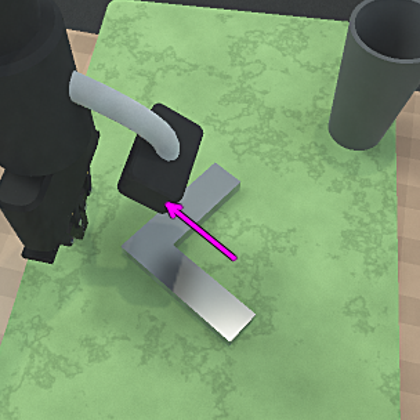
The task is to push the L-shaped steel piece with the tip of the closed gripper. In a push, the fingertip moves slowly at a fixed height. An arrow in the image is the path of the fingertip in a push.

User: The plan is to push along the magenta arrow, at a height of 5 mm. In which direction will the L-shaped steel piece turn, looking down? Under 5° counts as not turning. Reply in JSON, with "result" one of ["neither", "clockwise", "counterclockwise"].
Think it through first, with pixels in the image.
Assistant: The push goes from [234, 258] to [168, 204].
In the image, it goes mostly left.
The center of mass is at [189, 249].
The push's line passes above the center of mass.
Pushing left, above the center of mass, turns it counterclockwise.
Answer: {"result": "counterclockwise"}
